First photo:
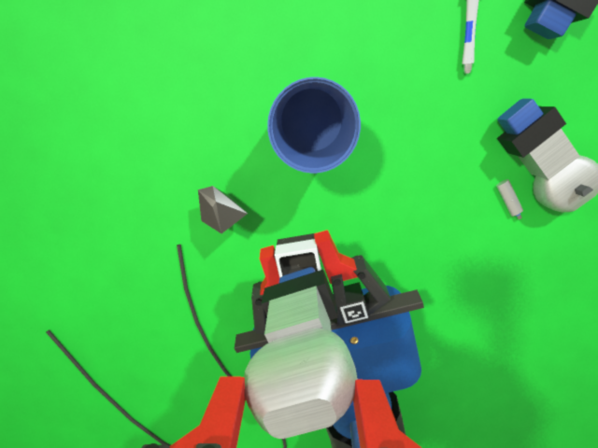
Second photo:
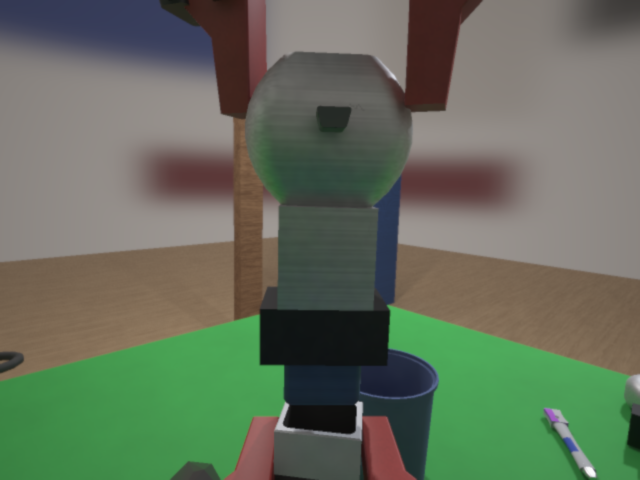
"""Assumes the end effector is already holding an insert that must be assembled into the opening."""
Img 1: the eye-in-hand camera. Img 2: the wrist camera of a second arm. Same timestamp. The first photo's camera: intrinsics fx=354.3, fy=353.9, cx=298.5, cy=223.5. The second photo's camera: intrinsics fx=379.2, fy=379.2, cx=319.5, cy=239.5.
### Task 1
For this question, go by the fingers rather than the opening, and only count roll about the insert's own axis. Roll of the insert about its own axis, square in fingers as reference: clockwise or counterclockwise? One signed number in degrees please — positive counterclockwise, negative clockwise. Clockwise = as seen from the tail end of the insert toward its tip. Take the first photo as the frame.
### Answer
+21

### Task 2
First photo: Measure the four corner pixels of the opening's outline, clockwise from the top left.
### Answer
x=278, y=257, x=314, y=251, x=318, y=274, x=283, y=280

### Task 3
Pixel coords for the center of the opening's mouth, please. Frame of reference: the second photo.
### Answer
x=321, y=414

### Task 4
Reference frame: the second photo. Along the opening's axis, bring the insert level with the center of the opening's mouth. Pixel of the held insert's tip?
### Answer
x=319, y=424

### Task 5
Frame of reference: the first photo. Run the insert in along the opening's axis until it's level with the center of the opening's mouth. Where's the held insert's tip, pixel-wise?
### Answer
x=300, y=273

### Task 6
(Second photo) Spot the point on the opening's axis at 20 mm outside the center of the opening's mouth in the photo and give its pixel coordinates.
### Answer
x=323, y=350

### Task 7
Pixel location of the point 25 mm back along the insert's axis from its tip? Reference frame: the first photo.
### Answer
x=300, y=308

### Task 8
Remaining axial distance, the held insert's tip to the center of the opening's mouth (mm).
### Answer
10.3 mm

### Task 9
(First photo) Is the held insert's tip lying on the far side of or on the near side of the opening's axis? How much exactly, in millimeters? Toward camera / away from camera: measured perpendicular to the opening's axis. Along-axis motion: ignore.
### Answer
4.5 mm to the far side

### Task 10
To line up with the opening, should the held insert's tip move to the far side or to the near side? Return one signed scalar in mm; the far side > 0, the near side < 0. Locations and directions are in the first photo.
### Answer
-4.5

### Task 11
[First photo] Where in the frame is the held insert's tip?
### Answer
x=300, y=282

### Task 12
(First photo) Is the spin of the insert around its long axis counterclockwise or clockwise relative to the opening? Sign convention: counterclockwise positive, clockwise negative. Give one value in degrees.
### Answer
+10

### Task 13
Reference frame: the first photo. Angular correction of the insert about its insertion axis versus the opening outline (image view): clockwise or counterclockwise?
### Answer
clockwise

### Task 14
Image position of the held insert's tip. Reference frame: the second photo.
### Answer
x=320, y=390

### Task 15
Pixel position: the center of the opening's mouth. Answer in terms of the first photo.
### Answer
x=298, y=266

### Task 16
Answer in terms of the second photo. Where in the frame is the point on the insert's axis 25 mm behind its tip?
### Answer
x=323, y=304

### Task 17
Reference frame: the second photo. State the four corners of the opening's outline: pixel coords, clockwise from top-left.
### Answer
x=291, y=397, x=357, y=403, x=355, y=435, x=280, y=427
